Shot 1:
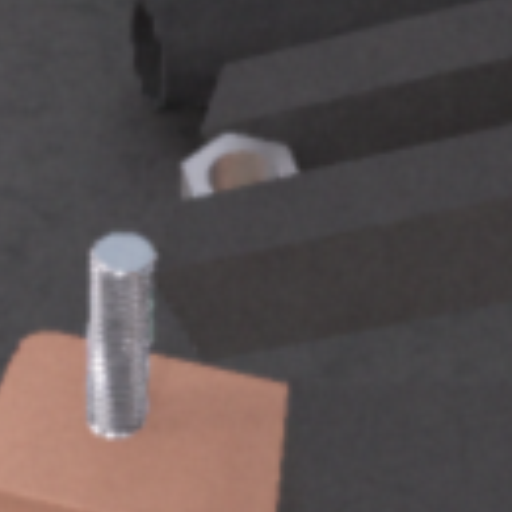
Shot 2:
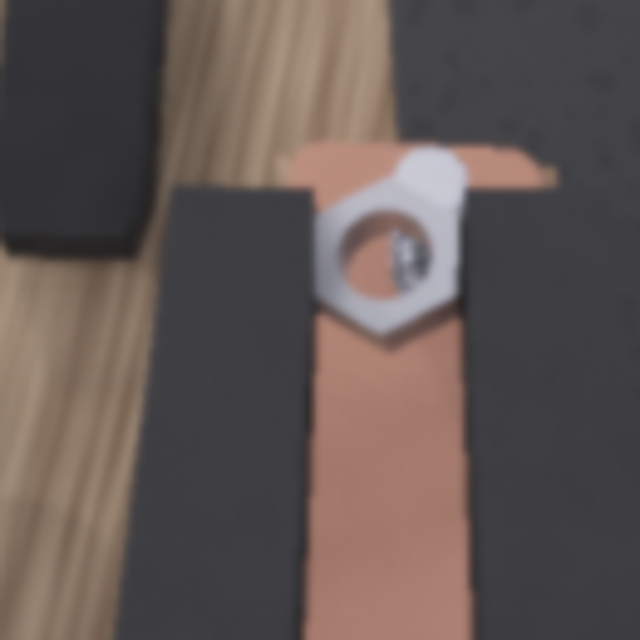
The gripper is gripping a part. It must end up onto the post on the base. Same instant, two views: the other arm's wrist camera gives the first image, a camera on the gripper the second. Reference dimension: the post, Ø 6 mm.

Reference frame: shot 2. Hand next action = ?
Swing the part's top 6.4 degrees to the right, pivoting on its leading end. Shift the part 2.4 mm to the right and 11.1 mm away from the viewer. Then push it straight on.
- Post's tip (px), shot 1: (124, 252)
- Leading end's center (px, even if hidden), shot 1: (240, 215)
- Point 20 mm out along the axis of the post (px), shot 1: (132, 85)
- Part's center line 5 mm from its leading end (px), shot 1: (242, 177)
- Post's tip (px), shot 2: (430, 181)
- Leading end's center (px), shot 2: (393, 278)
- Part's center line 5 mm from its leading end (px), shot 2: (385, 254)
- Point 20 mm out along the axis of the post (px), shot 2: (437, 70)
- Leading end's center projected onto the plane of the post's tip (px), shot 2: (392, 320)
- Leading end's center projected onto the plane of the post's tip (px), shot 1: (234, 294)
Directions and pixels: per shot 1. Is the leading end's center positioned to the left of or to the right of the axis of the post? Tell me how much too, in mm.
10.4 mm right
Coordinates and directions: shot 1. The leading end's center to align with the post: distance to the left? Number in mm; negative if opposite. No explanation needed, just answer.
+10.4
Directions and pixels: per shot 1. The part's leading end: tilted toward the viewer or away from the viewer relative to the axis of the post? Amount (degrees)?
6.4 degrees away
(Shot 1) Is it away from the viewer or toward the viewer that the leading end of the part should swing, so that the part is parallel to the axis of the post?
Toward
